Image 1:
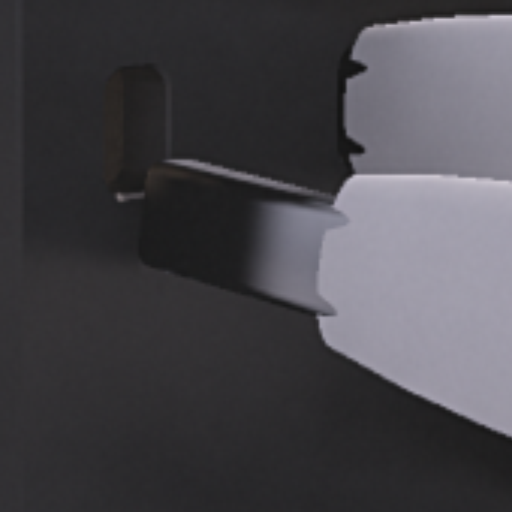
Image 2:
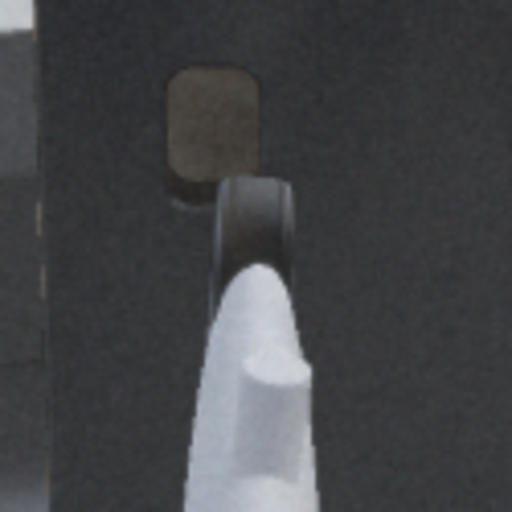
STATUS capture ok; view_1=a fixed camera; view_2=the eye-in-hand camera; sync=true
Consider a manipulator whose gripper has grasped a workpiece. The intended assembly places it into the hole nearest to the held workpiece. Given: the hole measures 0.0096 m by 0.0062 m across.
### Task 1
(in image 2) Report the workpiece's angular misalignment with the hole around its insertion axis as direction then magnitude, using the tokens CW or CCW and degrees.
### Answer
CW 6

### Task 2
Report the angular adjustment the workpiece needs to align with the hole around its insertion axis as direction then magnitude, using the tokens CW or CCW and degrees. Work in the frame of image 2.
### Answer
CCW 6

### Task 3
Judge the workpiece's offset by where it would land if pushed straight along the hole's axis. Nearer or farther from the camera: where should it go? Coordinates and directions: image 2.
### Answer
nearer

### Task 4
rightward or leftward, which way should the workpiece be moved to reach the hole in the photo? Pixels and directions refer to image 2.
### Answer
leftward

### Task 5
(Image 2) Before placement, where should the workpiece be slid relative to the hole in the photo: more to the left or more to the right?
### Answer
It should be slid more to the left.

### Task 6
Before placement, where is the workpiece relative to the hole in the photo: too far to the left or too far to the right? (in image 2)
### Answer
It's too far to the right.

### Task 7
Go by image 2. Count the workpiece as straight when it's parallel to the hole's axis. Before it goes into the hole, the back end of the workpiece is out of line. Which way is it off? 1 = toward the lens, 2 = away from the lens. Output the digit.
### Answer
2

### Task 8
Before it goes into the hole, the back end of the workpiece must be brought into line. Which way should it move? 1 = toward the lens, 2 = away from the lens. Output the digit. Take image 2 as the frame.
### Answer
1

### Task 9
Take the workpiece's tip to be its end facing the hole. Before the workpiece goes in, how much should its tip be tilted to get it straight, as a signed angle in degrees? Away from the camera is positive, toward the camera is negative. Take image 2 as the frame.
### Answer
+3°
